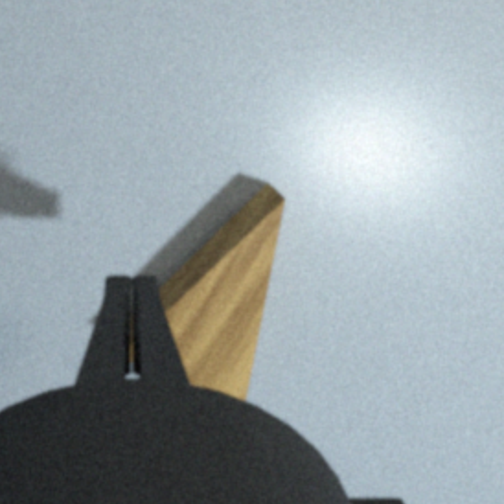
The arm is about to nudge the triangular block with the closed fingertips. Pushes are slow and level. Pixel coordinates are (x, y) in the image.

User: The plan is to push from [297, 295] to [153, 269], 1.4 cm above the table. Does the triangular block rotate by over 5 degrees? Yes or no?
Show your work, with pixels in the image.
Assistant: In the image, it goes mostly left.
The center of mass is at [209, 310]. Projected to the push's height, it's at [211, 314].
The push's line passes above the center of mass.
Pushing left, above the center of mass, turns it counterclockwise.
Answer: Yes
